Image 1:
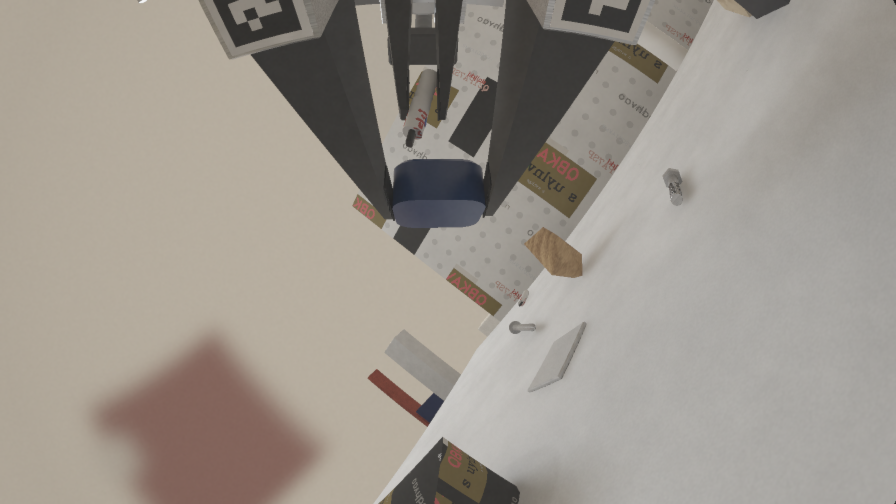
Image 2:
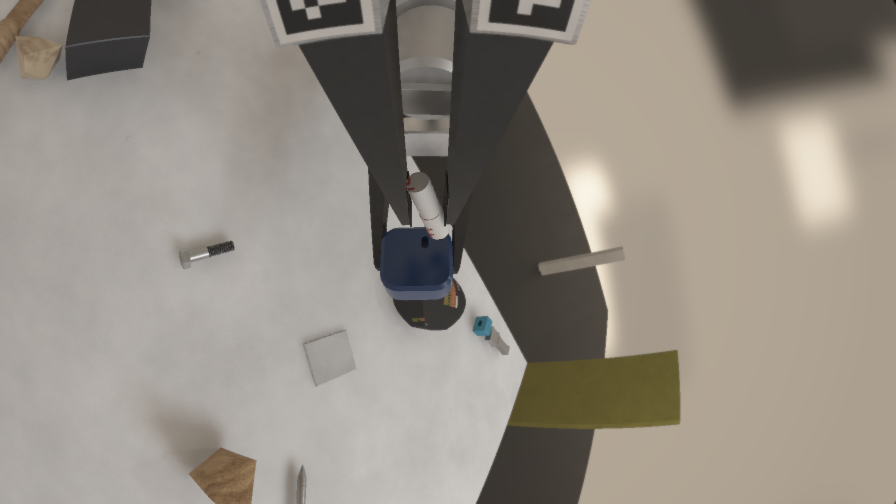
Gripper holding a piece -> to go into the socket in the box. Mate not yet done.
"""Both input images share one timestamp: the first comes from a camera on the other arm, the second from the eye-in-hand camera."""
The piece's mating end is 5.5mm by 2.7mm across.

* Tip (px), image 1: (409, 144)
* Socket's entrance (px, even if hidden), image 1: (427, 167)
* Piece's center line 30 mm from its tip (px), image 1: (426, 87)
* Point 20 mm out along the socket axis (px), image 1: (427, 122)
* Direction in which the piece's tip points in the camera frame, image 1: [-0.21, 0.95, -0.22]
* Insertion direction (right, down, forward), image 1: [0.02, 0.98, -0.22]
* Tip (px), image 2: (441, 234)
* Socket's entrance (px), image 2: (424, 241)
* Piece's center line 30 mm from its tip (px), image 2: (423, 195)
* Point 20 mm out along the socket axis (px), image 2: (424, 219)
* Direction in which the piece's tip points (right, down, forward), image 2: [0.21, 0.38, 0.90]
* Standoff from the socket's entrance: 11.7 mm
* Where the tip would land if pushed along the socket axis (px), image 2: (440, 246)
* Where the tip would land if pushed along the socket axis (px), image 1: (408, 170)
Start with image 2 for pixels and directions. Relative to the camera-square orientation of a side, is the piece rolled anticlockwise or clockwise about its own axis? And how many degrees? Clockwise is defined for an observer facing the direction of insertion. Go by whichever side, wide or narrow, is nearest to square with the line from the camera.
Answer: Clockwise, 22 degrees
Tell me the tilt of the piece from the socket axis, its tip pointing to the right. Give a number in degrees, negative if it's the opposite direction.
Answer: 13
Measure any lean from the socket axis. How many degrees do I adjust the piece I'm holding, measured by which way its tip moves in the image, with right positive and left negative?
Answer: -13°
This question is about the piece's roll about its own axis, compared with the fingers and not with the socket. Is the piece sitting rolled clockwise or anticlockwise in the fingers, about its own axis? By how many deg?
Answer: Clockwise, 1 degree
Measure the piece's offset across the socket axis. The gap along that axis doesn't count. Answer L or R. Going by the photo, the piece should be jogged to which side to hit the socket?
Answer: L
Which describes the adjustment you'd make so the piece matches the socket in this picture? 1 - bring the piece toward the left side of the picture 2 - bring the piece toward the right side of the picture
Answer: 1
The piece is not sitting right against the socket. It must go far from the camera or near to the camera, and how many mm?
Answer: Far from the camera, by 2.2 mm.
